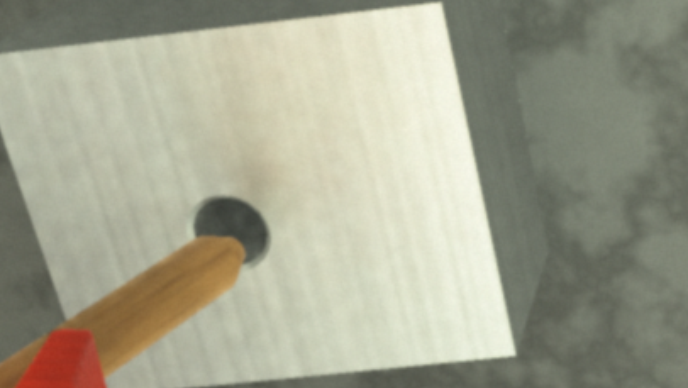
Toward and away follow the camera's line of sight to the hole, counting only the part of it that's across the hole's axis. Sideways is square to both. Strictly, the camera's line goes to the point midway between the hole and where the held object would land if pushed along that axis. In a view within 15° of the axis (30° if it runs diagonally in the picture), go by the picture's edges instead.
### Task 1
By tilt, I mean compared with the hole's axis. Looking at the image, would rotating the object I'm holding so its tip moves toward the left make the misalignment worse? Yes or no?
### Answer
No
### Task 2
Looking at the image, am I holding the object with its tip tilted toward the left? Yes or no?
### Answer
No
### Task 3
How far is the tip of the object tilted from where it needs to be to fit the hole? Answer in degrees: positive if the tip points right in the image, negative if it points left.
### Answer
+12°
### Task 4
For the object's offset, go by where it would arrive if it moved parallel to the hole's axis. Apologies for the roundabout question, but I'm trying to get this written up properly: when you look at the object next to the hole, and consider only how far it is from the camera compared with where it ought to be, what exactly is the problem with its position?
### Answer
It's too close to the camera
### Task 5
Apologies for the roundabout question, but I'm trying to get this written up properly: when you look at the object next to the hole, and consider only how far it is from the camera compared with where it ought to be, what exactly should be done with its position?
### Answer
Move it farther from the camera
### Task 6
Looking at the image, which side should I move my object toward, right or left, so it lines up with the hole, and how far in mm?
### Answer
Left, 1.2 mm
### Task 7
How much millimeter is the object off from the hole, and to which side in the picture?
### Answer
1.2 mm to the right
